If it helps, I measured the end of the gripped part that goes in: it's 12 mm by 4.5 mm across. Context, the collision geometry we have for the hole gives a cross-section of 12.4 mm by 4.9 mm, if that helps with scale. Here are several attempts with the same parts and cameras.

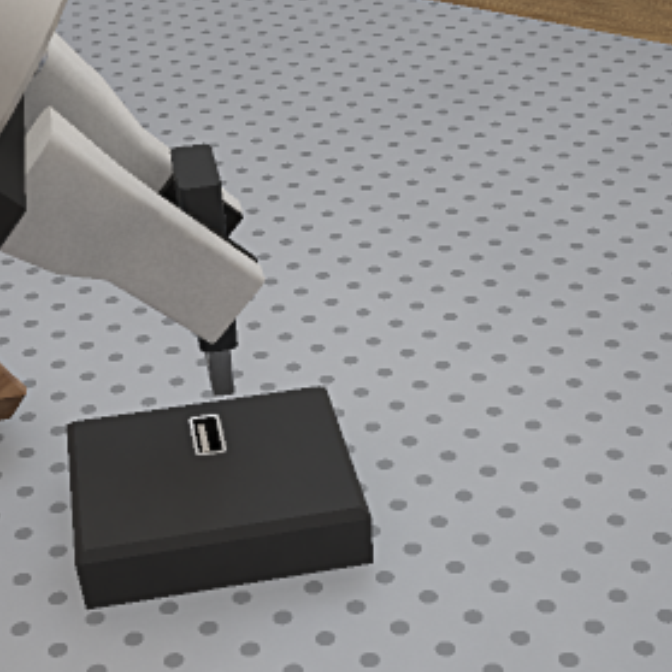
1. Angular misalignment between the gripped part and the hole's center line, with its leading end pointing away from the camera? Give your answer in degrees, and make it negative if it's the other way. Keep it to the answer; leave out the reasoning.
3
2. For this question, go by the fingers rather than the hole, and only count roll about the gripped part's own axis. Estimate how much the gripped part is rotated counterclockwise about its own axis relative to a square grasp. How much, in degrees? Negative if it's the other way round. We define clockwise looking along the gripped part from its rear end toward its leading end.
0
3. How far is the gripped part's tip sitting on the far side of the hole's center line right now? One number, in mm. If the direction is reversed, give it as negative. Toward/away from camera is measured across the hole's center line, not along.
6.4
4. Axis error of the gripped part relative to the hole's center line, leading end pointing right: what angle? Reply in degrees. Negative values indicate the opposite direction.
0
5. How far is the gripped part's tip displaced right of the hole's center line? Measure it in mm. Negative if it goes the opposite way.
4.1
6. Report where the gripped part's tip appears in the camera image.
(220, 379)
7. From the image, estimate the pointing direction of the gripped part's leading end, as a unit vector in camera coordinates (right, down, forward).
[0.03, 0.70, 0.72]
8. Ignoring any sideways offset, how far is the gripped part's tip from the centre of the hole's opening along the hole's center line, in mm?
9.0 mm

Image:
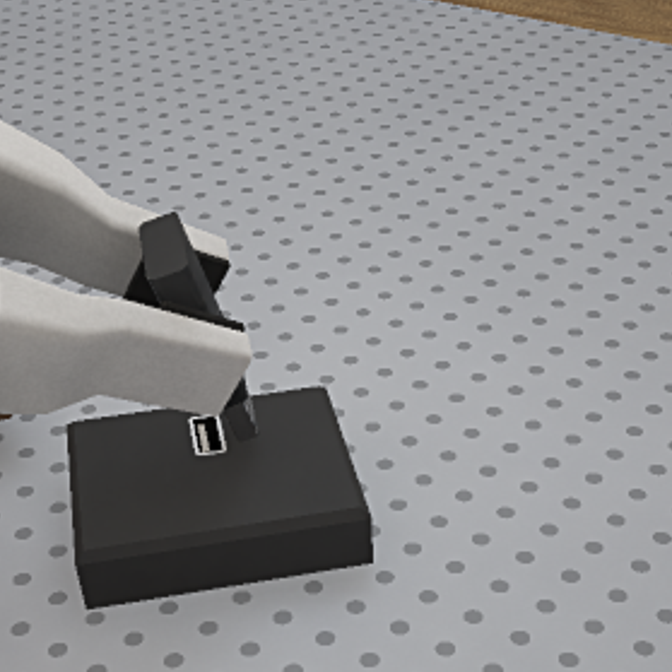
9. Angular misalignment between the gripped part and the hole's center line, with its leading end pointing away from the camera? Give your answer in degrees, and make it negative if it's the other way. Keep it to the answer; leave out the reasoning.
11
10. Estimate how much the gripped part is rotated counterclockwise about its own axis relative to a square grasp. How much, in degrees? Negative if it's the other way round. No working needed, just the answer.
0
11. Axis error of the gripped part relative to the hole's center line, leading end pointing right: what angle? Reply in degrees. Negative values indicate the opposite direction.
14
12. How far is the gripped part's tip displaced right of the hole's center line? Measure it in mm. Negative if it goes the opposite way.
8.0
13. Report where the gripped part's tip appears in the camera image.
(244, 419)
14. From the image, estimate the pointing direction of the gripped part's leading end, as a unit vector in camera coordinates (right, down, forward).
[0.25, 0.54, 0.80]
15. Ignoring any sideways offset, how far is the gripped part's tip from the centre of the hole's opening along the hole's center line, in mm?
3.5 mm

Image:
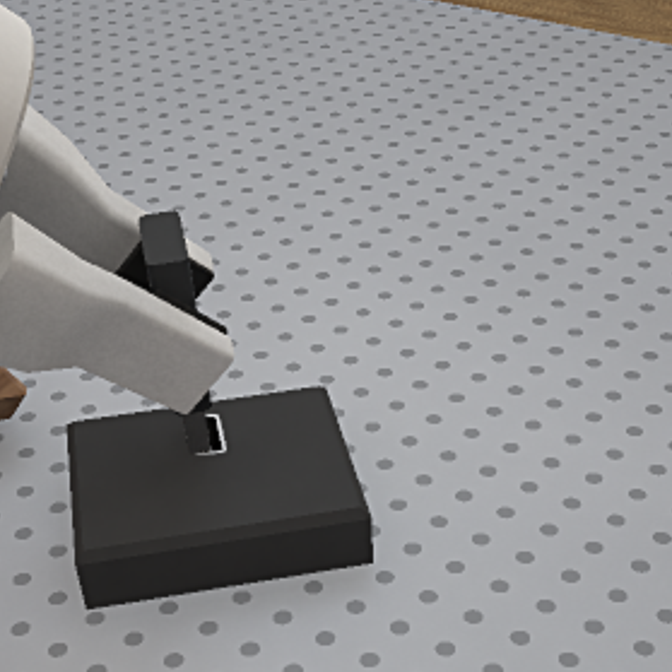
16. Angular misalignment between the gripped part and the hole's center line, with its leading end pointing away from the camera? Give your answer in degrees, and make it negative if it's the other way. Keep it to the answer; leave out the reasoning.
6
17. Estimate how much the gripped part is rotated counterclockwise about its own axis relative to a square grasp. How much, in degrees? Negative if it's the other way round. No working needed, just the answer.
0
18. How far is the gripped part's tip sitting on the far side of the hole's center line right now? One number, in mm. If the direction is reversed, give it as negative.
-0.3
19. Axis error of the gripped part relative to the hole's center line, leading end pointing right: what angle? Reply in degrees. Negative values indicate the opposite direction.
1
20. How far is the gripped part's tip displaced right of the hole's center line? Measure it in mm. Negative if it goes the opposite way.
-2.2
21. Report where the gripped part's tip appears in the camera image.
(196, 433)
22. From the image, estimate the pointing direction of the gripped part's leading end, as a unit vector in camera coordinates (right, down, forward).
[0.04, 0.66, 0.75]
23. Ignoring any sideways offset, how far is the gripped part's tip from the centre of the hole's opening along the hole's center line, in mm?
0.8 mm

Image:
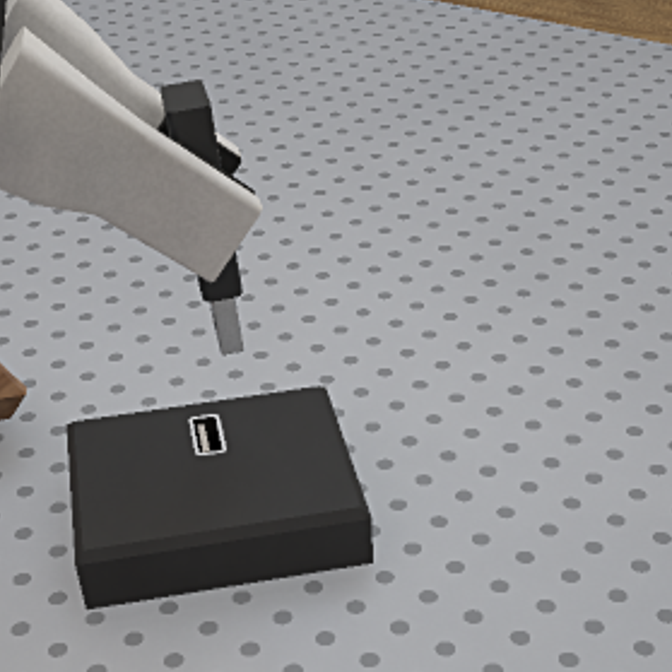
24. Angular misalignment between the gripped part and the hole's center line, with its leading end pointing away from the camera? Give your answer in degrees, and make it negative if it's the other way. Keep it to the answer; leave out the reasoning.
-5
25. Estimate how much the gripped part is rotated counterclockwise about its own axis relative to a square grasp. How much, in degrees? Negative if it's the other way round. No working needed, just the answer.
0
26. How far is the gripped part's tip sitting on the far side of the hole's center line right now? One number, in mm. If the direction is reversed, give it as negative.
0.2
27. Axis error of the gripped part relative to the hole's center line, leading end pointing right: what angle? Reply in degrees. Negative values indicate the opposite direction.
4
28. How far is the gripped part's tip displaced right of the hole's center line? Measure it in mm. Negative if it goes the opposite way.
6.7
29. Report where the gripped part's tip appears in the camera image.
(229, 340)
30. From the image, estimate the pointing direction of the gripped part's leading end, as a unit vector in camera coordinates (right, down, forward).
[0.11, 0.78, 0.62]
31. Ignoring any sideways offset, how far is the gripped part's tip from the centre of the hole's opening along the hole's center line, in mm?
21.7 mm

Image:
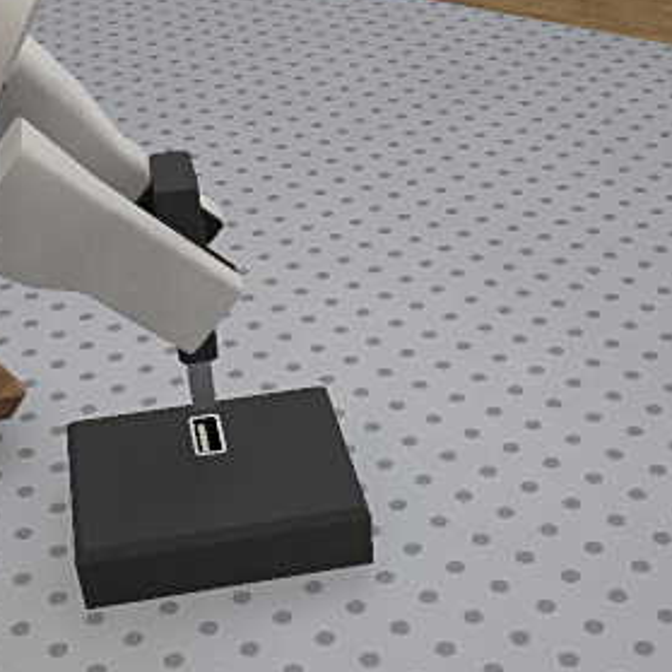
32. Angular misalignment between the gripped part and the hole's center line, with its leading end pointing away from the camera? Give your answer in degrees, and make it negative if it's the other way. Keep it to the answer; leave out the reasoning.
0
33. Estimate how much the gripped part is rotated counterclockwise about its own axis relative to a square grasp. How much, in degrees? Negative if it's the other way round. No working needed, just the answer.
0
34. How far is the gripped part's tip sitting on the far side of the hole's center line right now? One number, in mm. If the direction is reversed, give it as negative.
0.0
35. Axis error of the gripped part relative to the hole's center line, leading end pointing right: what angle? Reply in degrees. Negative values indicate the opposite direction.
0
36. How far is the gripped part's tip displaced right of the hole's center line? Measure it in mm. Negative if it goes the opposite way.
0.0
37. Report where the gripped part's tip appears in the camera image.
(202, 393)
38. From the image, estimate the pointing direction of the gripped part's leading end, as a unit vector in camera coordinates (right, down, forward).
[0.04, 0.73, 0.68]
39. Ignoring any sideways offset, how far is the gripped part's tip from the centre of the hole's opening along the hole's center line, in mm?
10.3 mm

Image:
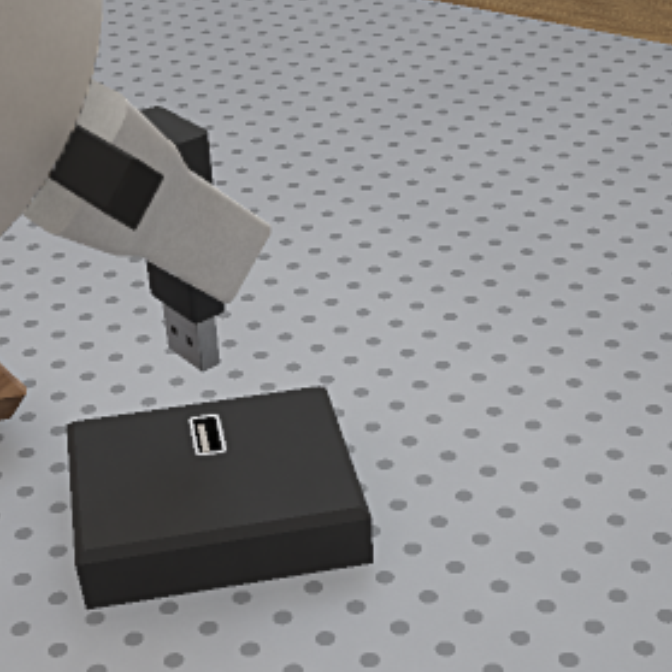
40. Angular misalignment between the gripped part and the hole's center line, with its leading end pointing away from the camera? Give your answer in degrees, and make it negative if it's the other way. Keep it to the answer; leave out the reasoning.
0
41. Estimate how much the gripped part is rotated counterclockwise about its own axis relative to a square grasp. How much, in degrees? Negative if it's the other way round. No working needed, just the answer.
0
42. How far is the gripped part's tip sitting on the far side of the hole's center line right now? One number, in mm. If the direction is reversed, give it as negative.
2.2
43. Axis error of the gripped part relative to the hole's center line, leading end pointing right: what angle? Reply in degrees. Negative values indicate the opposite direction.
-1
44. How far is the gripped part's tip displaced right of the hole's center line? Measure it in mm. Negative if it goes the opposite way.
-0.6
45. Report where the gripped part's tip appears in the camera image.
(194, 356)
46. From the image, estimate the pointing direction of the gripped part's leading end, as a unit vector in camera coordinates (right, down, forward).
[0.03, 0.73, 0.68]
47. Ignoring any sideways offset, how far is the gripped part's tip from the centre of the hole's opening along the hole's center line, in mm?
17.7 mm

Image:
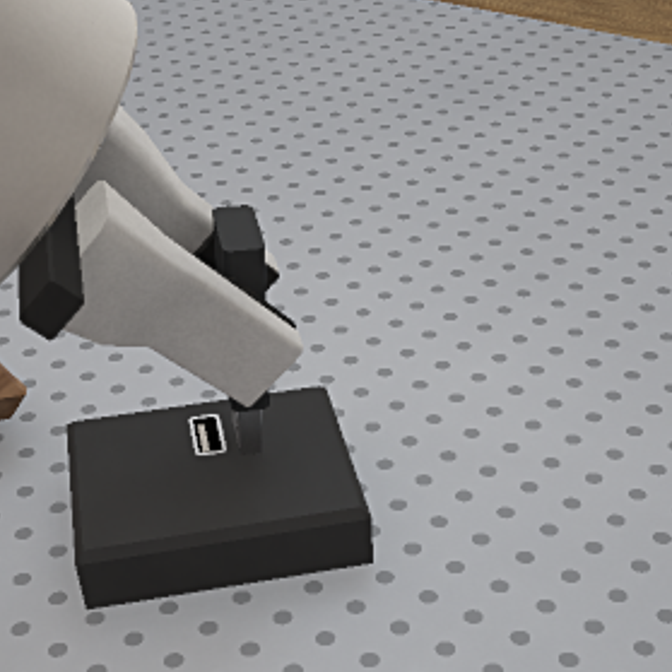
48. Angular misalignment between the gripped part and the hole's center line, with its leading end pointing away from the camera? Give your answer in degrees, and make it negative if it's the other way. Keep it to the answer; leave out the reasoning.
2
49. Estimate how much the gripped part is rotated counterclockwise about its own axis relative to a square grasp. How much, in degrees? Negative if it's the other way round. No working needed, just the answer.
0
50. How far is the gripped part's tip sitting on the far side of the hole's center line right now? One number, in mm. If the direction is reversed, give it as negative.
-3.6
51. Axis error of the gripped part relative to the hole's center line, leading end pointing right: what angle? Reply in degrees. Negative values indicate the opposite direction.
-3
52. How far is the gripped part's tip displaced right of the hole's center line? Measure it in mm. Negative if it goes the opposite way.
8.1
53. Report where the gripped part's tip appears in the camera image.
(247, 436)
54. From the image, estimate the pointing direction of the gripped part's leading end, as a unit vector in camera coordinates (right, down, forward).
[-0.01, 0.71, 0.70]
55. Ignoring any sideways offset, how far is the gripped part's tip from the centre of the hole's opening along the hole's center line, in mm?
1.0 mm

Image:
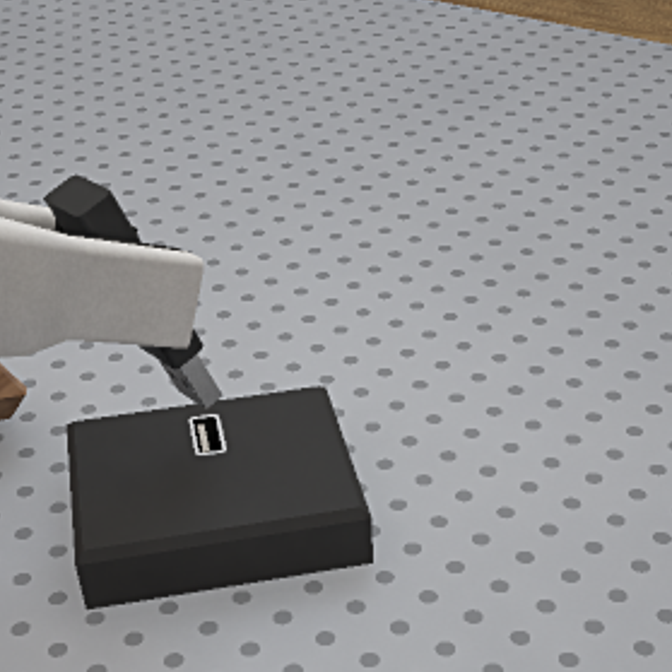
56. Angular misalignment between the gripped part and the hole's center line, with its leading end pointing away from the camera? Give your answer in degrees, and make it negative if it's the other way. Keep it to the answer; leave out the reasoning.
1
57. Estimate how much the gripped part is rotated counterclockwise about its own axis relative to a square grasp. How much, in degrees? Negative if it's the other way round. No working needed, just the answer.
0
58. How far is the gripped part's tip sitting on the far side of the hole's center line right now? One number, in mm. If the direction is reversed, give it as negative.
-3.3
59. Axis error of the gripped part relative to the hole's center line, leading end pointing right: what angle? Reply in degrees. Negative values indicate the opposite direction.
21
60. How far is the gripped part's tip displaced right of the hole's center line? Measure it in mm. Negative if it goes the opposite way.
-0.3
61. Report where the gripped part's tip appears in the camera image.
(200, 393)
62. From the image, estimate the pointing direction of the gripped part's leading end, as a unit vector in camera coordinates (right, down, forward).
[0.39, 0.63, 0.67]
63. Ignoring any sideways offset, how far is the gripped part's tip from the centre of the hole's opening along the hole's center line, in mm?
12.4 mm
